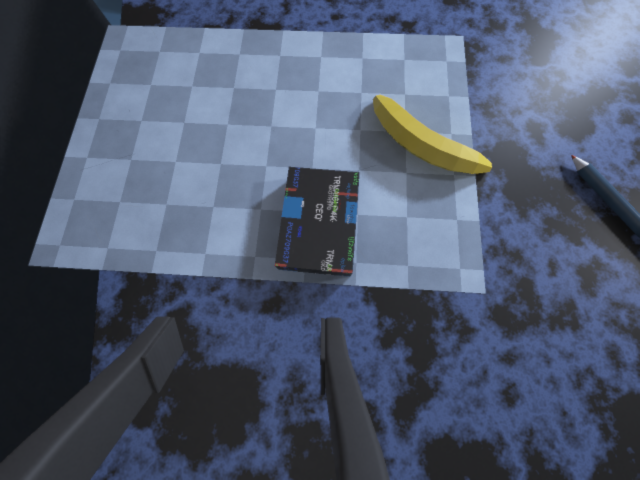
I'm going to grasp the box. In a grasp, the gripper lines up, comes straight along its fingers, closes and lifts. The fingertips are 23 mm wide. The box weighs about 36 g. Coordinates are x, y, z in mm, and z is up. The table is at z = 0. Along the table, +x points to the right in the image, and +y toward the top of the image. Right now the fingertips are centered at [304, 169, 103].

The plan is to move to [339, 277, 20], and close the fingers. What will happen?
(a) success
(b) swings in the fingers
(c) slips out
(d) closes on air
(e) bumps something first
a

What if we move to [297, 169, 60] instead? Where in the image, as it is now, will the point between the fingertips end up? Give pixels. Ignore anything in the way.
[256, 330]

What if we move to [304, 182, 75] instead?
[263, 309]
